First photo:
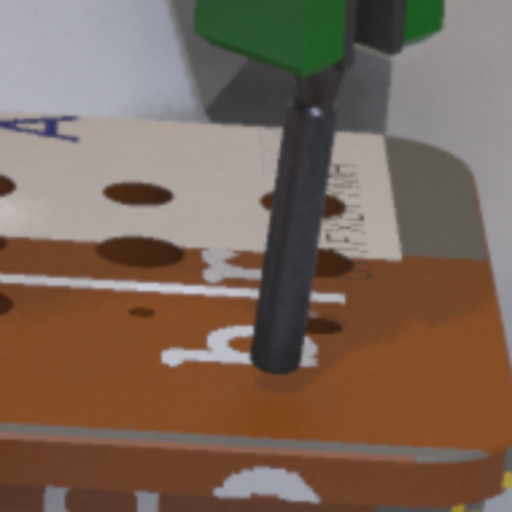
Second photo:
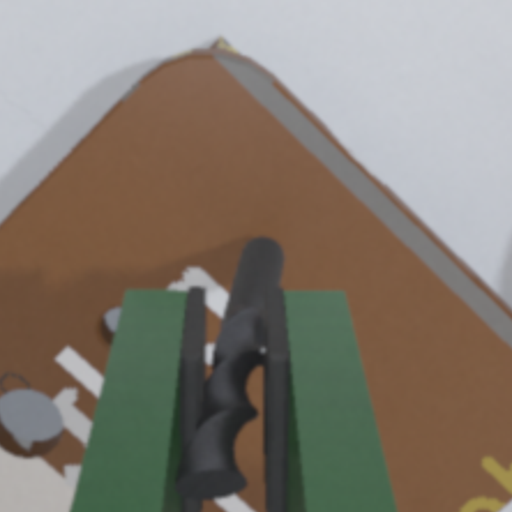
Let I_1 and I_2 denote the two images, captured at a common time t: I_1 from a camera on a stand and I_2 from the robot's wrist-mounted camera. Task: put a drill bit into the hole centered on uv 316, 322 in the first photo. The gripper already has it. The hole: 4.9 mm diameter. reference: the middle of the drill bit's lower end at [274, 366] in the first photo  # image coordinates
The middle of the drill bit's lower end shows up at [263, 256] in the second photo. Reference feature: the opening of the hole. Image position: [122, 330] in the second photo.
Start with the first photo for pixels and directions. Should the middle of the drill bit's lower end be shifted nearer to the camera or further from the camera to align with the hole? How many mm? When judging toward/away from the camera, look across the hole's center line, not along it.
17.3 mm further

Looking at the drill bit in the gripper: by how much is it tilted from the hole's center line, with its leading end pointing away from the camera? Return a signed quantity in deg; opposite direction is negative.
-0.8

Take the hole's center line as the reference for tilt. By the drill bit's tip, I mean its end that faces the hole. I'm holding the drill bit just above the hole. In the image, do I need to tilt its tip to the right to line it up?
Yes

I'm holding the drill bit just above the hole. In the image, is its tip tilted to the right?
No
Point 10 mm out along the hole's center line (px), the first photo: [324, 218]
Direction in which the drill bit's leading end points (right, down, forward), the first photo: [-0.14, 0.93, 0.34]
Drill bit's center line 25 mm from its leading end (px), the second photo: [245, 333]
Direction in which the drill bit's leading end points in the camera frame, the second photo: [0.07, -0.24, 0.97]
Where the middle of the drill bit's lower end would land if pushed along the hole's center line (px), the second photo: [263, 250]
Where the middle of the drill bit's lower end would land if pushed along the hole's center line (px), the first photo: [272, 390]
